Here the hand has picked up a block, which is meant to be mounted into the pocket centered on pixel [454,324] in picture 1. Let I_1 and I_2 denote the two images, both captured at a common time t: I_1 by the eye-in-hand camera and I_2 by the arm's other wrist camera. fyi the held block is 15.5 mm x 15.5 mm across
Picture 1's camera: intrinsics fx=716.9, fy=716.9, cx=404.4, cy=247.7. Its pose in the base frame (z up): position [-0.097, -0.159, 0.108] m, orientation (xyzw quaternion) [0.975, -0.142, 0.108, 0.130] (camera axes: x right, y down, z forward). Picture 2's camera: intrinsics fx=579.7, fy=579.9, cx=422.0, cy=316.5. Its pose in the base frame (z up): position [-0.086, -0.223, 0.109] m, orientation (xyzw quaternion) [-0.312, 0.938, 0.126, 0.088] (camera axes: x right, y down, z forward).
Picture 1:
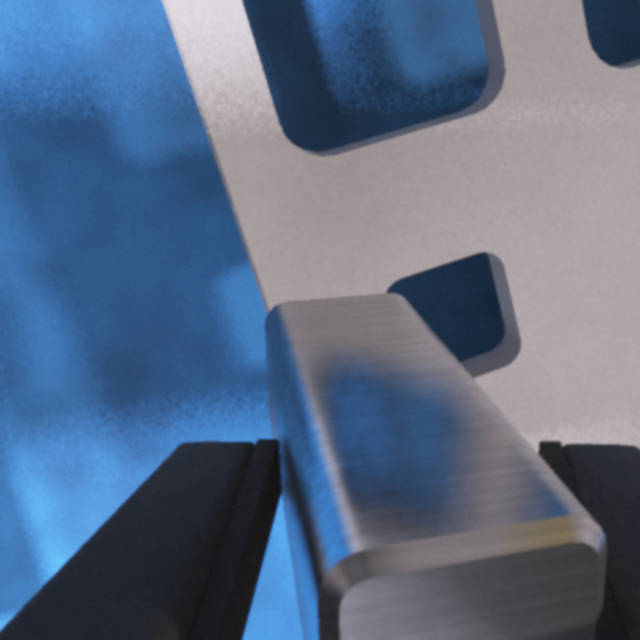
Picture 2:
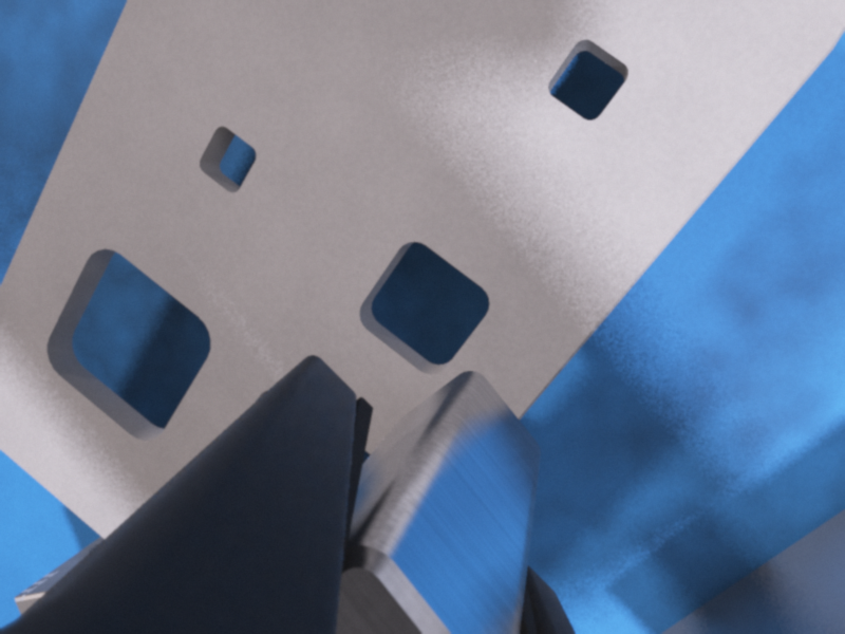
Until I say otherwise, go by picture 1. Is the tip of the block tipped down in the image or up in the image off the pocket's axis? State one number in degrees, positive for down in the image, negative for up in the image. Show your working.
Tip at (339, 363)
30 mm back along its center line: (410, 529)
If it were straight, that would be at (410, 529)
The difference has a component of 0.0 px up in the image
At about 13.02 px/mm, that's 0.0 / 13.02 = 0.0 mm
Its back end leans asin(0.0 / 30) = 0° that way
Answer: 0

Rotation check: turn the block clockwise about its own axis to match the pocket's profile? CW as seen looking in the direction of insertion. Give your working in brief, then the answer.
Across its tip, its midline runs from (275, 370) to (401, 357)
Matched to the pocket, that would run from (278, 384) to (399, 342)
So it's rolled about 14° clockwise
Answer: No

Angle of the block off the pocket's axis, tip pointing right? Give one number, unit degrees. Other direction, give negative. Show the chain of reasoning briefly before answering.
Tip at (339, 363)
30 mm back along its center line: (410, 529)
If it were straight, that would be at (410, 529)
The difference has a component of 0.0 px left
At about 14.43 px/mm, that's 0.0 / 14.43 = 0.0 mm
Its back end leans asin(0.0 / 30) = 0° that way
Answer: 0

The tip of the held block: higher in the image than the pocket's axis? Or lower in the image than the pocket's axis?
Higher

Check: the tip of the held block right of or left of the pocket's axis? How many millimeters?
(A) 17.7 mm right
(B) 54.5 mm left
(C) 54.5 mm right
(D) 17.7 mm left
D

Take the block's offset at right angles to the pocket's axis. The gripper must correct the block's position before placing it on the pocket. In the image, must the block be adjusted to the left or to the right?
To the right
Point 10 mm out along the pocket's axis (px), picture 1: (480, 351)
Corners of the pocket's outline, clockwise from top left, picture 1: (377, 286), (499, 245), (525, 359), (410, 401)
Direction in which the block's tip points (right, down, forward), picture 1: [-0.25, -0.22, 0.94]
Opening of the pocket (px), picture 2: (422, 309)
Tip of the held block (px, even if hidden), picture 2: (466, 439)
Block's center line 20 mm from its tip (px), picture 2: (433, 514)
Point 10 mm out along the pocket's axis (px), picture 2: (405, 321)
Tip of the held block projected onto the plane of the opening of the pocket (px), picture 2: (482, 404)
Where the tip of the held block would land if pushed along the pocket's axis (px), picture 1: (321, 320)

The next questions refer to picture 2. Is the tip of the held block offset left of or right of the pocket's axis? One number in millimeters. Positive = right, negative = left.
+9.8
